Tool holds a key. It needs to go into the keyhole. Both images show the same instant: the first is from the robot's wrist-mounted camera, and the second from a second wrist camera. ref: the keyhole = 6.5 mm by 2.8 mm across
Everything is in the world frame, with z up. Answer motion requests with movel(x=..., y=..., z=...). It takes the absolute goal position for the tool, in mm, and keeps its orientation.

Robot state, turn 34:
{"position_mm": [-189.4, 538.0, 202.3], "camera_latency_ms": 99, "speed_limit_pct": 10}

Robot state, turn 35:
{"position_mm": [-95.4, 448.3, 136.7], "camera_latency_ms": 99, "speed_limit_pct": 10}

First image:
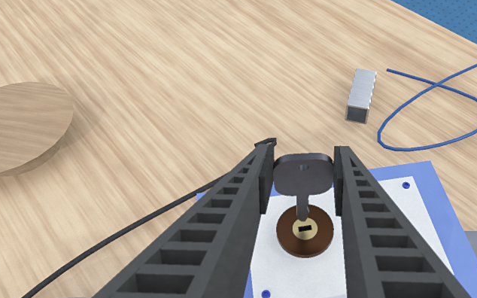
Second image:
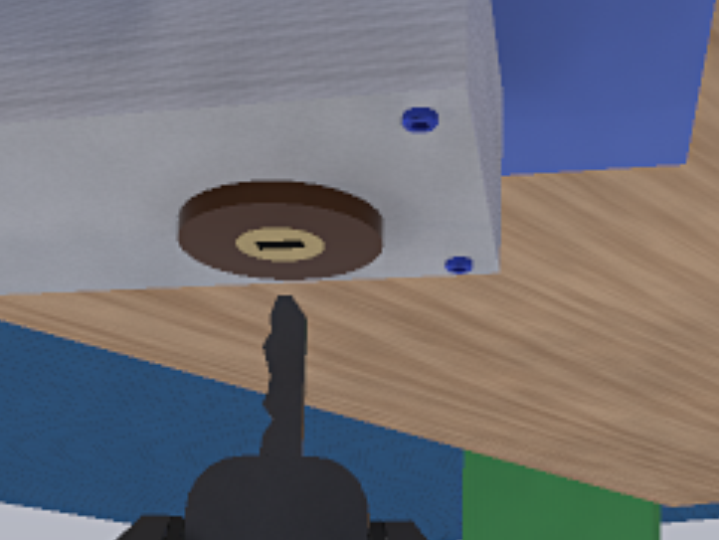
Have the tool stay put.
movel(x=-95.4, y=448.3, z=136.7)
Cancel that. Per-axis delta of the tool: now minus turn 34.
[94.0, -89.7, -65.6]
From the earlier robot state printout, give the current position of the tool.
[-95.4, 448.3, 136.7]
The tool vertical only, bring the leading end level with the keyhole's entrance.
movel(x=-95.4, y=448.3, z=129.6)
